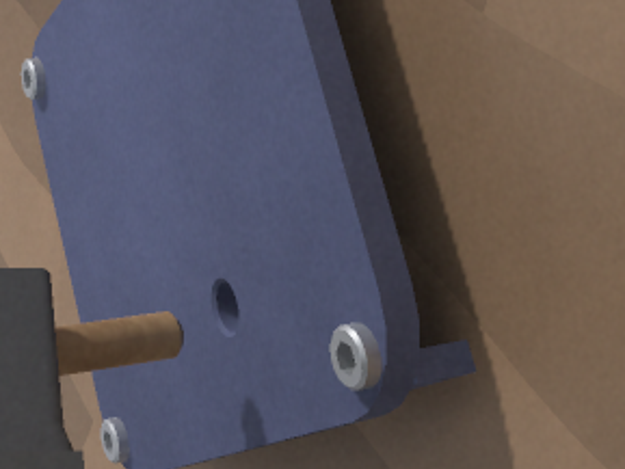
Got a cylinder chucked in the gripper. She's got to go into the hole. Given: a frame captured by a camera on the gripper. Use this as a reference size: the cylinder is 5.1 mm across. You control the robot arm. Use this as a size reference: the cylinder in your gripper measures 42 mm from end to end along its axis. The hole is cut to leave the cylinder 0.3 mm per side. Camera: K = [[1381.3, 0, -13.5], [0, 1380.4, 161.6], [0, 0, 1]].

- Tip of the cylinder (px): (176,333)
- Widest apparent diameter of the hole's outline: 51 px
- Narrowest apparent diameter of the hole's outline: 22 px
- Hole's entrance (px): (224,307)
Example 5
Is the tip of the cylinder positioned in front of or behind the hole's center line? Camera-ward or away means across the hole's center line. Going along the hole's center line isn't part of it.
In front
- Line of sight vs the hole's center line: 64°
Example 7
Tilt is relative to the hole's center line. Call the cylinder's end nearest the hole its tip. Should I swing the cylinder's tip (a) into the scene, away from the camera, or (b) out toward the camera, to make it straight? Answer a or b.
b
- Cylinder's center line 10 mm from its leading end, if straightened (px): (90,348)
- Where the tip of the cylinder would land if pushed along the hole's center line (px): (233,323)
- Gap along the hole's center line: 6.8 mm
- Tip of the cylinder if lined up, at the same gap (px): (168,317)
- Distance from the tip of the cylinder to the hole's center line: 2.4 mm
